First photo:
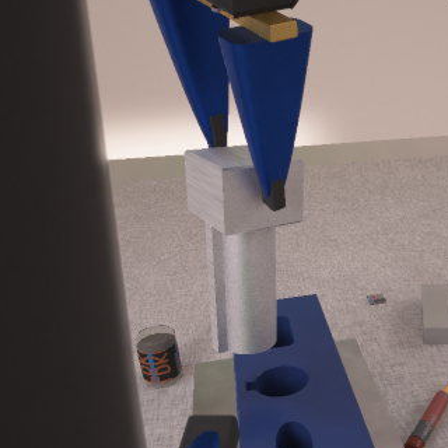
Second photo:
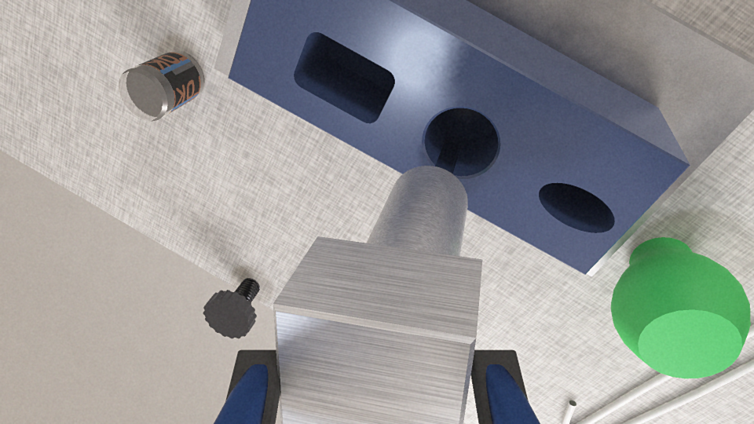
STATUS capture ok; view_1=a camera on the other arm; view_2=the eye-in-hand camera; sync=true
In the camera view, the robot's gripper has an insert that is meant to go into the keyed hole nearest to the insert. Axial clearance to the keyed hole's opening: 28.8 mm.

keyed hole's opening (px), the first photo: (281, 379)
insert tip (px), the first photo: (249, 339)
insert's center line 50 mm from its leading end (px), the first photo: (246, 257)
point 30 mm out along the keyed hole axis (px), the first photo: (276, 335)
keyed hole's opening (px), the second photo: (460, 144)
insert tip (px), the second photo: (428, 201)
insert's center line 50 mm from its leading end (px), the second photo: (407, 269)
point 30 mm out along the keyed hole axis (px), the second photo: (450, 175)
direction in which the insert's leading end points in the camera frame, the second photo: [0.21, -0.43, 0.88]
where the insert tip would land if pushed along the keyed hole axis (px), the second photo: (440, 170)
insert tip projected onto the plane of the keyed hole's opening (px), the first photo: (255, 382)
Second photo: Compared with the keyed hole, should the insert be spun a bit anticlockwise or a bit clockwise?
clockwise
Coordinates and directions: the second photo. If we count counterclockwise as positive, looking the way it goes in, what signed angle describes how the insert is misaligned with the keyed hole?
24°
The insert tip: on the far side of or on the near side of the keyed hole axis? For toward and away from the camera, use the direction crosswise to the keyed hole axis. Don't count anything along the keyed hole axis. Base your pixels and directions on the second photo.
far side
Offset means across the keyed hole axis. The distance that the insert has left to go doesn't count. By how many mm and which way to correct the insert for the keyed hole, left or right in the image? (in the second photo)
4.5 mm right
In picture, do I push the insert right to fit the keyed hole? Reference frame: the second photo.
Yes
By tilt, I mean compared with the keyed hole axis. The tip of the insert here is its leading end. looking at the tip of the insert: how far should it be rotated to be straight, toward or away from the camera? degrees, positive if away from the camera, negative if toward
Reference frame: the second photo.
-5°
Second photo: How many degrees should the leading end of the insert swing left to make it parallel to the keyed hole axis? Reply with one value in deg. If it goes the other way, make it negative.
-1
